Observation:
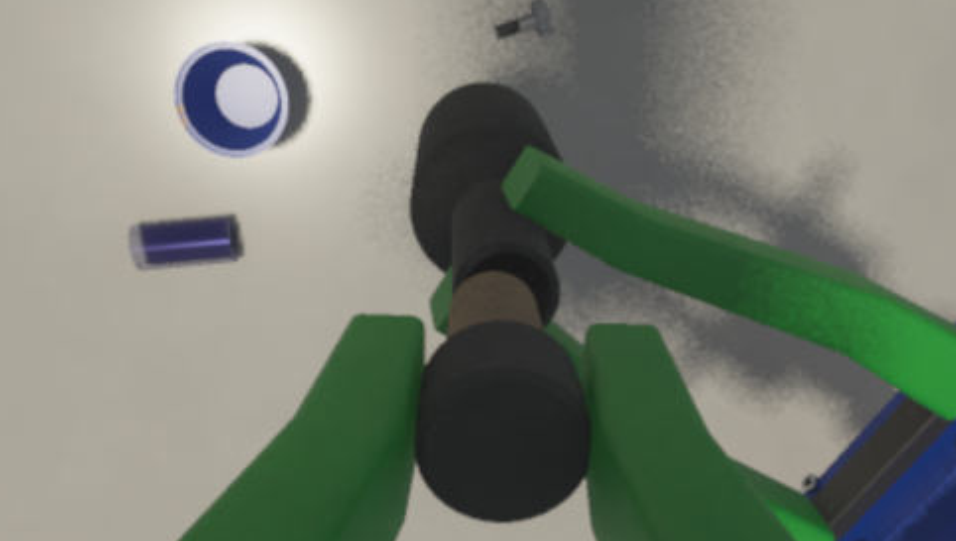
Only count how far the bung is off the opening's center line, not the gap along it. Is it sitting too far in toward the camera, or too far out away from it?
Too far in toward the camera
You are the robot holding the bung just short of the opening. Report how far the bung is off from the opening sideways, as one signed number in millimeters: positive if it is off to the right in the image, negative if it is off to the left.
-3 mm
